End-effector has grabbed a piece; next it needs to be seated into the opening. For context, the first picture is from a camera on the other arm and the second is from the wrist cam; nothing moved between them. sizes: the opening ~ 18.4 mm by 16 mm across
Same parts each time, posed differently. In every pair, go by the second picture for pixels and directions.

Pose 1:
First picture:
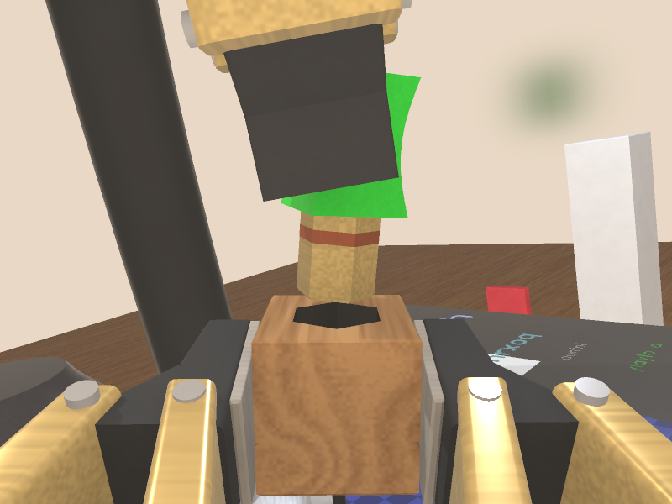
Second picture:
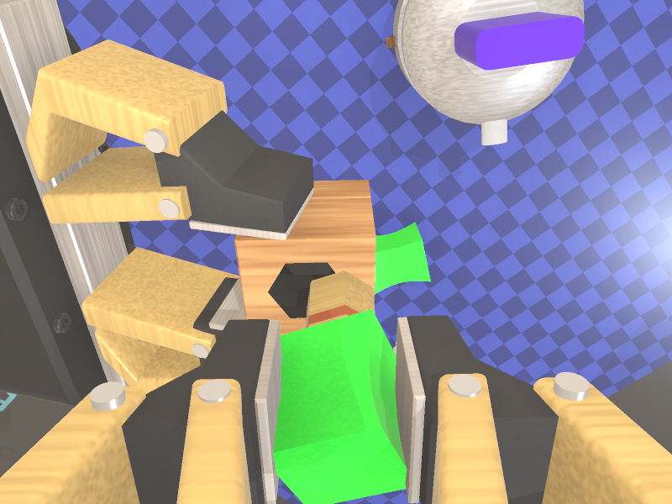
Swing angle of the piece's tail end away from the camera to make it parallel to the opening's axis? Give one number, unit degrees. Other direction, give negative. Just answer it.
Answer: -4
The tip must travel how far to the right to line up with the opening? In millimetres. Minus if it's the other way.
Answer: -7.1
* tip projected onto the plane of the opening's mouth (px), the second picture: [339, 289]

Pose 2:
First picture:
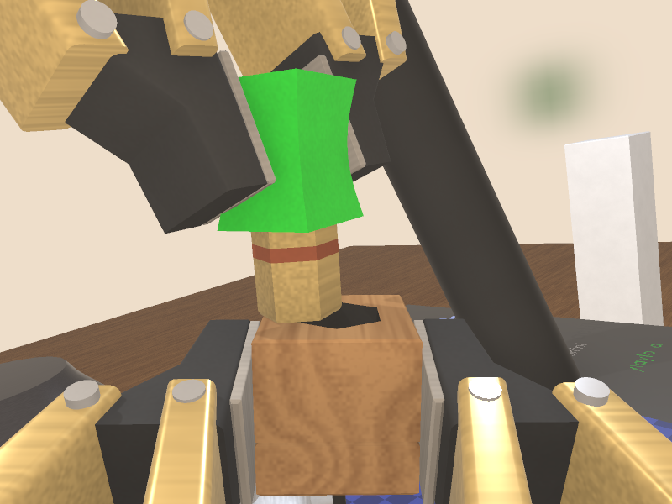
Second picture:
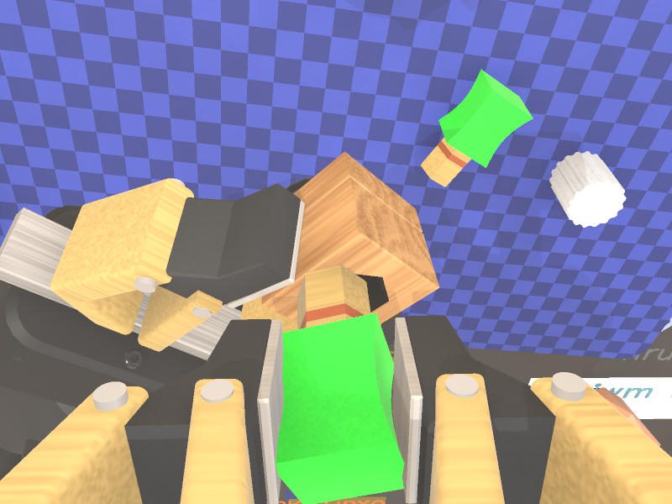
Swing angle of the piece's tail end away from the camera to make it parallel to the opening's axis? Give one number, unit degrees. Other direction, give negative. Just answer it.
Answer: +2
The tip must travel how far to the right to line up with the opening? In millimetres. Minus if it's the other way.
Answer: +4.3
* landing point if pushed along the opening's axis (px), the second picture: [330, 285]
